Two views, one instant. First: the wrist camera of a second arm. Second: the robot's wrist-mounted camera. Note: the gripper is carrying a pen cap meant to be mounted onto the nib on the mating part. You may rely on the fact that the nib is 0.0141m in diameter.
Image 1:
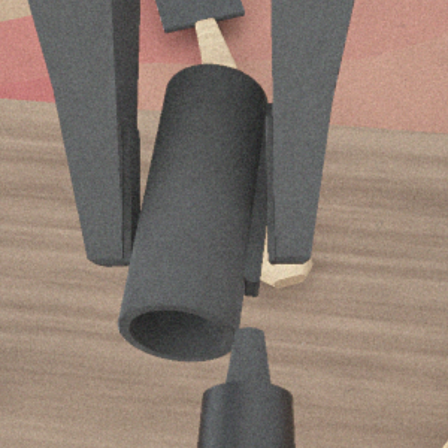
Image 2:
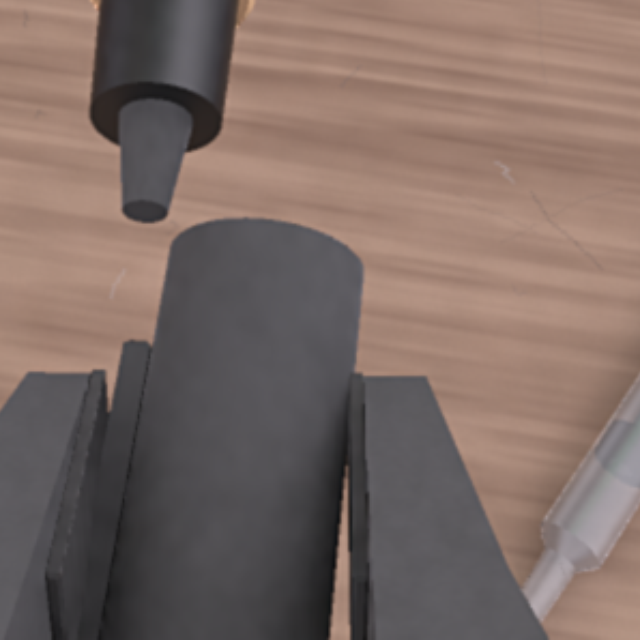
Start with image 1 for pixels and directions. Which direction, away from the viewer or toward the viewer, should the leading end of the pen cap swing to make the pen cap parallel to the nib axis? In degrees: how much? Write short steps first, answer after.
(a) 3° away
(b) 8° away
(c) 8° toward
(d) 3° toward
Leading end at [177, 334]
30 mm back along its center line: [204, 176]
If it were straight, that would be at [188, 169]
The difference has a component of 5.7 px away from the viewer
At about 3.44 px/mm, that's 5.7 / 3.44 = 1.7 mm
Its back end leans asin(1.7 / 30) = 3° that way, so its leading end points toward the viewer
Answer: a
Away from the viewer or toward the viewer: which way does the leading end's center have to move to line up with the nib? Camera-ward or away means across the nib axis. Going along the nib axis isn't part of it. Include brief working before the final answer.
Image 1: leading end at [177, 334], nib at [249, 333]
Image 2: leading end at [267, 259], nib at [144, 211]
Let g be the gap along the axis, d the offset away from image 1's camera, and s the offset to the right in image 1
s ≈ -10.6 mm
In image 1 it looks -0.5 mm out along the axis: 0.91 g - 0.42 d - 0.02 s = -0.5
In image 2 it looks 3.2 mm out along the axis: 0.87 g + 0.47 d + 0.12 s = 3.2
Solving: g = 1.9 mm, d = 5.9 mm
Answer: toward
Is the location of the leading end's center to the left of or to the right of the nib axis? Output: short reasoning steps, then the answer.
Leading end at [177, 334], nib at [249, 333]
Gap along the axis ≈ 2.0 mm
Pushed straight on, it lands at [176, 347]
Its miss has a component of 72.3 px to the left
Scale that way ≈ 6.85 px/mm
Offset = 72.3 / 6.85 = 10.6 mm
Answer: left
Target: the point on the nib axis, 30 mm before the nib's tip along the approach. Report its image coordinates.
[254, 162]
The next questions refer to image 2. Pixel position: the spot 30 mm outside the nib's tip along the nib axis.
[104, 550]
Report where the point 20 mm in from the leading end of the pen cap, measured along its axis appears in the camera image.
[237, 477]
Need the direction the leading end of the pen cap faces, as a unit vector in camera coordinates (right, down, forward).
[0.10, -0.83, 0.55]
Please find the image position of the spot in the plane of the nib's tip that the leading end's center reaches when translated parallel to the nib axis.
[268, 240]
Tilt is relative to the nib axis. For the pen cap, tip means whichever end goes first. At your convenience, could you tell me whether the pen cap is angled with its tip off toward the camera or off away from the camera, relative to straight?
Toward
